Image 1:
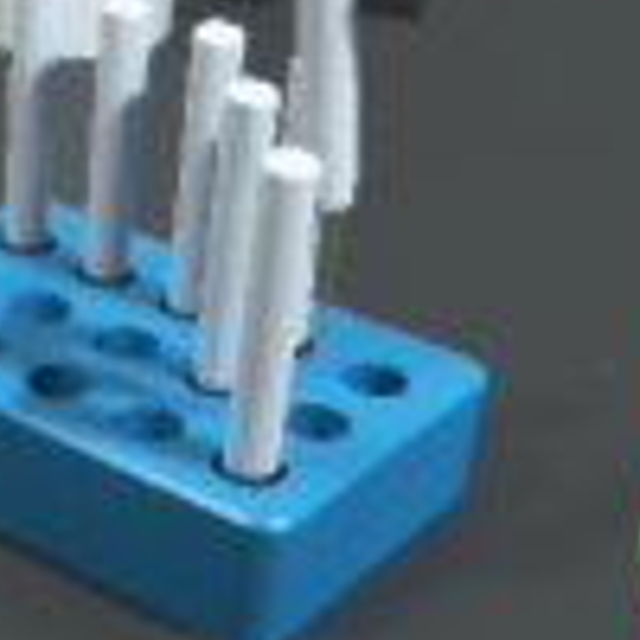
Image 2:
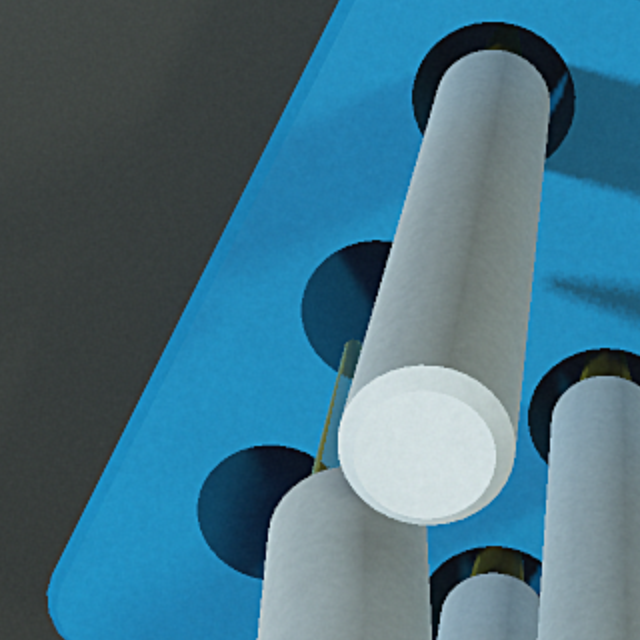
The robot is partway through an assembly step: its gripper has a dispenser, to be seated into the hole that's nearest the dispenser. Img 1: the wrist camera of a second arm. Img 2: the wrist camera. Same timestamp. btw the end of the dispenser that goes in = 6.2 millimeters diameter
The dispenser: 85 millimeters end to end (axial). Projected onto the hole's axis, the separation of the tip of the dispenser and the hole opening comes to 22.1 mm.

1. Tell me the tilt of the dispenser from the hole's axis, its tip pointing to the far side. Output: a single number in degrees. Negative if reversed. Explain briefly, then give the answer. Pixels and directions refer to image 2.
If it were straight, the dispenser would be seen about 28° from end-on
It's seen about 26° from end-on
Its rear end leans 28 - 26 = 2° to the near side, so its tip points to the far side
Final answer: +2
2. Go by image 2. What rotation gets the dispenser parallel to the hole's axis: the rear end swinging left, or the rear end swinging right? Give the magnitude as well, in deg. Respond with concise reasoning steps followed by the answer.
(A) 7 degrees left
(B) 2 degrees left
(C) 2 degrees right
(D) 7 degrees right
Tip at [353, 346]
30 mm back along its center line: [347, 571]
If it were straight, that would be at [284, 574]
The difference has a component of 59.6 px right
At about 16.75 px/mm, that's 59.6 / 16.75 = 3.6 mm
Its rear end leans asin(3.6 / 30) = 7° that way, so its tip points left
Final answer: A
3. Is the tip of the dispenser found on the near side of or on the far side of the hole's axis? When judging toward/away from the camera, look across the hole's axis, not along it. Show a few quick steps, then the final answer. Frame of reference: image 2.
Image 2: tip at [353, 346], hole at [380, 313]
Image 1: tip at [323, 336], hole at [315, 421]
Let g be the gap along the axis, d the offset away from image 2's camera, and s the offset to the right in image 2
s ≈ -1.4 mm
In image 2 it looks 2.9 mm out along the axis: 0.44 g + 0.9 d + 0.01 s = 2.9
In image 1 it looks 15.4 mm out along the axis: 0.87 g + 0.47 d + 0.14 s = 15.4
Solving: g = 22.0 mm, d = -7.5 mm
Final answer: near side
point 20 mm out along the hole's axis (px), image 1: [329, 328]
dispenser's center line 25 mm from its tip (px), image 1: [324, 206]
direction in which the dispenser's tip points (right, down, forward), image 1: [0.07, 0.84, 0.54]
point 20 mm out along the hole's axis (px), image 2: [348, 425]
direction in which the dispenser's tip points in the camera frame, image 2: [-0.13, -0.26, 0.96]
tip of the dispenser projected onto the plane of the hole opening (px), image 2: [388, 231]
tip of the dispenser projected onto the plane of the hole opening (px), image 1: [306, 441]
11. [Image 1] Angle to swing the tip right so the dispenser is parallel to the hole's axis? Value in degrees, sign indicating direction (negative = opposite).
-7
